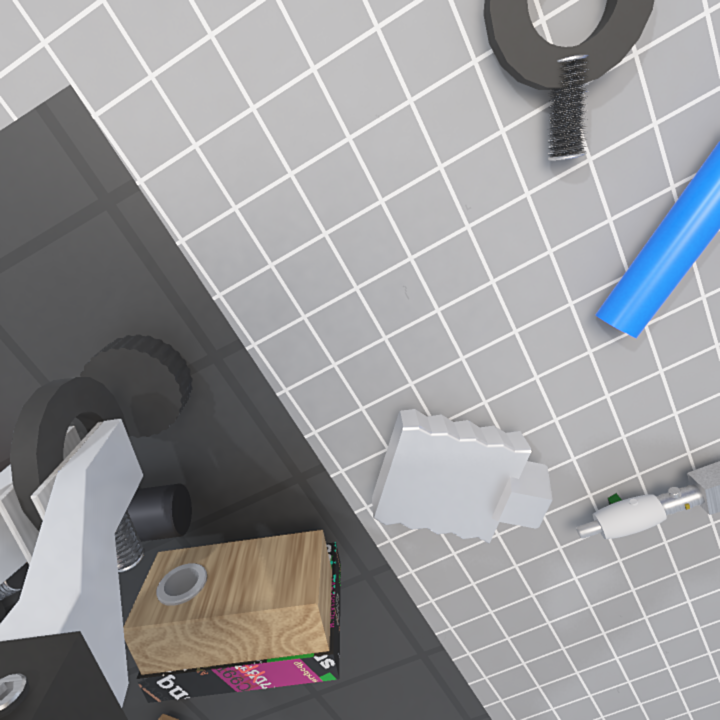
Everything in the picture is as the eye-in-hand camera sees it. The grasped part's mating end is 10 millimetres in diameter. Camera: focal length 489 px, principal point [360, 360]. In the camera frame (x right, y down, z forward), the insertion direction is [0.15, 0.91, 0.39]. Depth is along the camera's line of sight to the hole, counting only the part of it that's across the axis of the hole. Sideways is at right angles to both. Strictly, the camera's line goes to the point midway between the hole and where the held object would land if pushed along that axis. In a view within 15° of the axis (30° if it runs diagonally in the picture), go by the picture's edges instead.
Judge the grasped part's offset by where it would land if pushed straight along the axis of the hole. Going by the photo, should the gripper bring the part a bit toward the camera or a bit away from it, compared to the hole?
A bit away from the camera, 3 mm.
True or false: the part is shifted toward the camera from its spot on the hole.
True
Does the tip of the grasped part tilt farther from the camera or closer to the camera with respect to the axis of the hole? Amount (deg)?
farther, 2.0°
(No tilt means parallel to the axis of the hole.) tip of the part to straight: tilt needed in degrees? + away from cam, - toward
-2.0°
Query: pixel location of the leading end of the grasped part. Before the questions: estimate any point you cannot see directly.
[126, 558]
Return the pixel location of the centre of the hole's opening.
[181, 581]
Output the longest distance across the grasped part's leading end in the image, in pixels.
40 px
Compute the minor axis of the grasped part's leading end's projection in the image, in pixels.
21 px
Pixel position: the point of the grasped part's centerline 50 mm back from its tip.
[57, 407]
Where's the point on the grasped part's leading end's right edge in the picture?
[144, 550]
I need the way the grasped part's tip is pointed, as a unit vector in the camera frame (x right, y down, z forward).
[0.13, 0.90, 0.42]
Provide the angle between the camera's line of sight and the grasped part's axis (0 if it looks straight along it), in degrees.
52.1°
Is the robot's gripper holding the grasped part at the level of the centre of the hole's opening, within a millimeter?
no
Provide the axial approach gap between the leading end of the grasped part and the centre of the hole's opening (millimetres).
19 mm
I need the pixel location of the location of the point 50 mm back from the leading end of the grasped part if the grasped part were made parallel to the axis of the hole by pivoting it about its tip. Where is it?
[58, 405]
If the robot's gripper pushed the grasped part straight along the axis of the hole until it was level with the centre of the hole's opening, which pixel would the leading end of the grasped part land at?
[148, 607]
